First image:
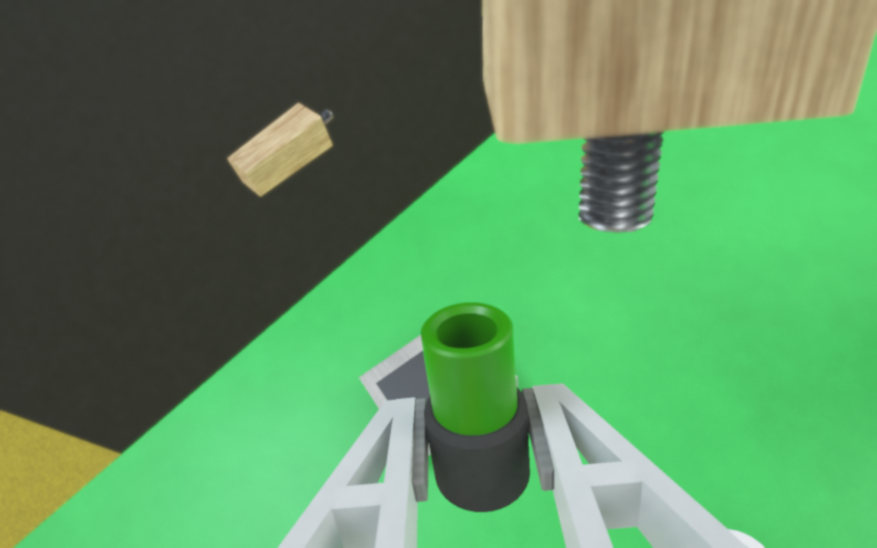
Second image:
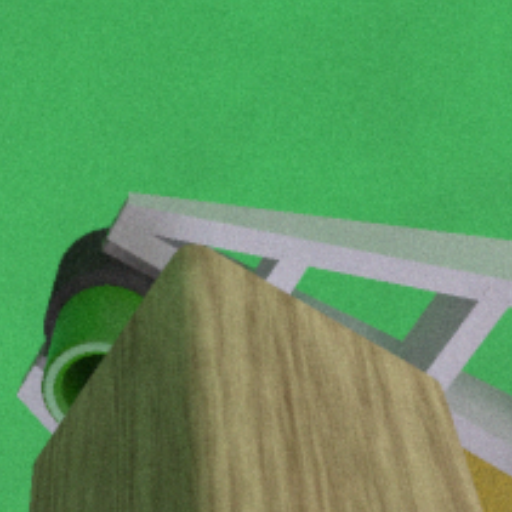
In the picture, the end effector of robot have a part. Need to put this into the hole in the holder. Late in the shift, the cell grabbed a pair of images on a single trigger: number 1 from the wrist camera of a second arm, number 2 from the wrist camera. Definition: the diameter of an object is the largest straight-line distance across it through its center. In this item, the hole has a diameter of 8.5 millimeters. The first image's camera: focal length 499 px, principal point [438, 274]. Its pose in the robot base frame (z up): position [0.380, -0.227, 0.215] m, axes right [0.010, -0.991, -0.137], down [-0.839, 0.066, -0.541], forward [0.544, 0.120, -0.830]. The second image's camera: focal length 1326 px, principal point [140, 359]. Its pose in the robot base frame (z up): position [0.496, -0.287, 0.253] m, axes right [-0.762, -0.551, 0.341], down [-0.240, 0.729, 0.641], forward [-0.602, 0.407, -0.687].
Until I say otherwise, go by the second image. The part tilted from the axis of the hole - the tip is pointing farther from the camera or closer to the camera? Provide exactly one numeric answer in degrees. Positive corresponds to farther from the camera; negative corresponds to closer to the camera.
0.2
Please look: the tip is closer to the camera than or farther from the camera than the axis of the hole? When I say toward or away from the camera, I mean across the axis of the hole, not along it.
Closer
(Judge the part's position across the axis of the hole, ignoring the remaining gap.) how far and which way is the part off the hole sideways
13 mm right
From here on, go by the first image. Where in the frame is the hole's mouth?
[466, 325]
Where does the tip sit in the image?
[614, 218]
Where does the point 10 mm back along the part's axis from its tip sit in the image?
[622, 127]
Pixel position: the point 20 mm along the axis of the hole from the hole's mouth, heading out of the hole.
[450, 187]
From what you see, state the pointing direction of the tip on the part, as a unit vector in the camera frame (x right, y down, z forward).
[0.10, 0.85, 0.51]
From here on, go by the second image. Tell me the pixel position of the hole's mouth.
[98, 391]
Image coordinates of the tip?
[227, 361]
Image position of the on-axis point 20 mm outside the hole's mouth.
[82, 491]
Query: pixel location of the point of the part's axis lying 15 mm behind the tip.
[235, 443]
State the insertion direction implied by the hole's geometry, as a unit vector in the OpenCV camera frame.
[0.05, -0.46, 0.89]
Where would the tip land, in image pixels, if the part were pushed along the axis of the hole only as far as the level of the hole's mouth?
[226, 290]
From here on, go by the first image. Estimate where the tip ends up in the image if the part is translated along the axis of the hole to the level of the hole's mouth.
[607, 338]
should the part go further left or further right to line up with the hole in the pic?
further left
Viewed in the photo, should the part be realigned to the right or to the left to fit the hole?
Left
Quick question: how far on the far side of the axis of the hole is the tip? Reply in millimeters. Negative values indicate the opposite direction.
-3
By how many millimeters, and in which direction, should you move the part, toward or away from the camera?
3 mm away from the camera
